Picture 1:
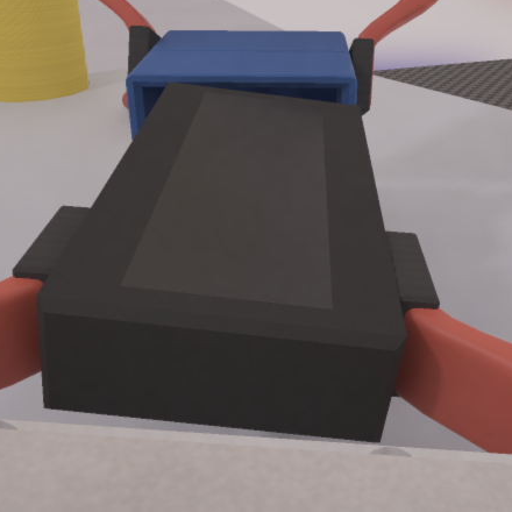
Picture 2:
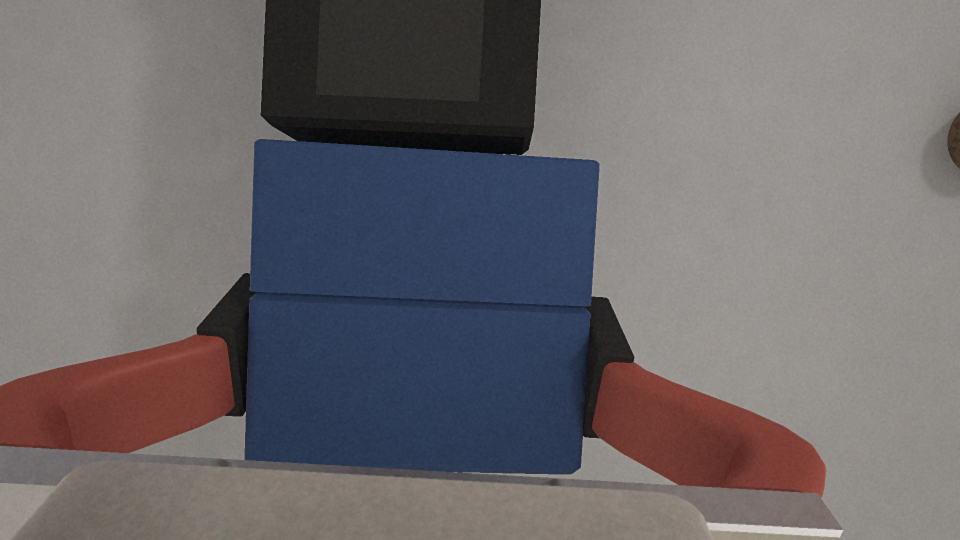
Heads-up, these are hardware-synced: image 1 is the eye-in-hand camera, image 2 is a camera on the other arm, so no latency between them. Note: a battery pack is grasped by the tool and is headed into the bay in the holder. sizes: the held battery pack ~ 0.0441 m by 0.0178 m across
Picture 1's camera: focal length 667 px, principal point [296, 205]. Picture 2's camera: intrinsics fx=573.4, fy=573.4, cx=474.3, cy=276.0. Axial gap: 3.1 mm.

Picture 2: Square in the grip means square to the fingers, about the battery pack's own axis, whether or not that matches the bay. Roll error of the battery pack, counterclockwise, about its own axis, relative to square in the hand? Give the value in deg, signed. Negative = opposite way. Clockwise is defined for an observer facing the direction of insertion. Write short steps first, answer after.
Across its tip, its midline runs from [288, 136] to [523, 146]
Square in the fingers, that would run from [286, 135] to [522, 147]
So it's rolled about 2° clockwise
Answer: -2

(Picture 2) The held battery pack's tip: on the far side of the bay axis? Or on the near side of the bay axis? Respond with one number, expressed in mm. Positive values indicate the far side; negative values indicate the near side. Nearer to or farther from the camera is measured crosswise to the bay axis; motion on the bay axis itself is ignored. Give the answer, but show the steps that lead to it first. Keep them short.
Picture 2: tip at [404, 141], bay at [431, 162]
Picture 1: tip at [261, 128], bay at [242, 132]
Let g be the gap along the axis, d the offset away from picture 2's camera, and s the offset to the right in picture 2
s ≈ -4.9 mm
In picture 2 it looks 3.3 mm out along the axis: 0.99 g - 0.14 d = 3.3
In picture 1 it looks -2.0 mm out along the axis: 0.35 g + 0.9 d + 0.27 s = -2.0
Solving: g = 3.1 mm, d = -1.9 mm
Answer: -1.9

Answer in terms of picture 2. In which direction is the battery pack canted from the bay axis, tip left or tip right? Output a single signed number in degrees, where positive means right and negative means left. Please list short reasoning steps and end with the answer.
Tip at [404, 141]
20 mm back along its center line: [410, 26]
If it were straight, that would be at [409, 24]
The difference has a component of 0.8 px right
At about 5.8 px/mm, that's 0.8 / 5.8 = 0.1 mm
Its rear end leans asin(0.1 / 20) = 0° that way
Answer: 0

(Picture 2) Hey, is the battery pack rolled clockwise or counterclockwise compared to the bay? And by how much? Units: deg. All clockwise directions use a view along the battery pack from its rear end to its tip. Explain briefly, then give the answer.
Across its tip, its midline runs from [288, 136] to [523, 146]
Matched to the bay, that would run from [284, 132] to [521, 149]
So it's rolled about 7° clockwise
Answer: 7 degrees clockwise

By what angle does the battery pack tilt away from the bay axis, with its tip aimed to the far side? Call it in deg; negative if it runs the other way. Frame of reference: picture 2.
-1

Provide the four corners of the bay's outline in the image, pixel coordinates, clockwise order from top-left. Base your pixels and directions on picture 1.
[140, 88], [342, 90], [339, 173], [148, 171]

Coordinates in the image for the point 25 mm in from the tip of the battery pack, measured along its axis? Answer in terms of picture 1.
[253, 172]

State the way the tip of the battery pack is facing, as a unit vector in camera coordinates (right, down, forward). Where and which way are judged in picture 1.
[0.02, -0.46, 0.89]

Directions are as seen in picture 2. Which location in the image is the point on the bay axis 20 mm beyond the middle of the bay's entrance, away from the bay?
[436, 49]

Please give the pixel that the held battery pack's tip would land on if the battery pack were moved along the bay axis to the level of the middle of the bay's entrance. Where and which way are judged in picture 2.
[403, 158]

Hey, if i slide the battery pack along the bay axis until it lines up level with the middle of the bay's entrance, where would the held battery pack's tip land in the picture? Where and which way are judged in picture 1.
[262, 123]

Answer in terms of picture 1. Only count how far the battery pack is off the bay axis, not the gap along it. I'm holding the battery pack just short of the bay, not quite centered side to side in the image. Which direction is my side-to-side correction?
Leftward.

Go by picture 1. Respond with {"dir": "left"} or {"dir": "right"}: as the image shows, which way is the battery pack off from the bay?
{"dir": "right"}
